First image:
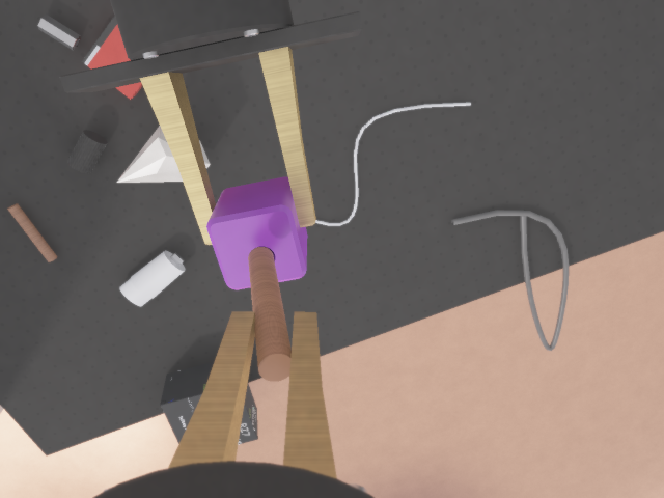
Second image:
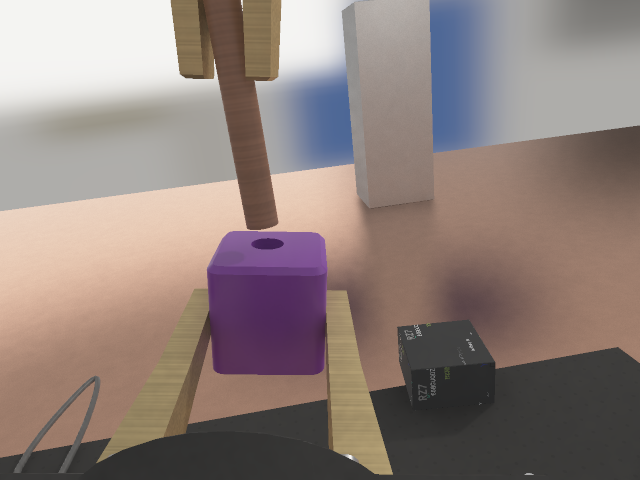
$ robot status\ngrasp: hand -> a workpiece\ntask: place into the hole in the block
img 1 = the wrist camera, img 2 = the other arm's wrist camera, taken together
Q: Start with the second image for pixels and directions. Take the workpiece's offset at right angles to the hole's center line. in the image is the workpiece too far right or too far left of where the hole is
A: too far left
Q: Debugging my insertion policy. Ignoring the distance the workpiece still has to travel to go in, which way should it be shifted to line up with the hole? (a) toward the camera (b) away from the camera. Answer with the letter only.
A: b
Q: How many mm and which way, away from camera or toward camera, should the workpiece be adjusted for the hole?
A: 3.5 mm away from the camera.
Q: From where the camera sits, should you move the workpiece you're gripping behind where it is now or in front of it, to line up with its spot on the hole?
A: Behind
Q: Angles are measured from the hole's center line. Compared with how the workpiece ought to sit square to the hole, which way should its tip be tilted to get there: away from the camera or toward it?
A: Away from the camera
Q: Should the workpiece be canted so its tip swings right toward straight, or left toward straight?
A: Left
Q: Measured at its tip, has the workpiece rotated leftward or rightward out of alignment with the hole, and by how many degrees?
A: Rightward, 9°
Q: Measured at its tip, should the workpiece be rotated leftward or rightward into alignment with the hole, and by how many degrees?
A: Leftward, 9°
